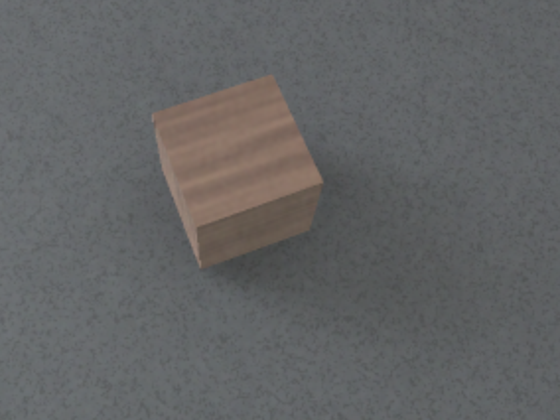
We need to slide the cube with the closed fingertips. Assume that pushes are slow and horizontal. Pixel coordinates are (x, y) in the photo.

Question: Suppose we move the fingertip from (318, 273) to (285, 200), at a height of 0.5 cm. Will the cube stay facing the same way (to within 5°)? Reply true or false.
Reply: false
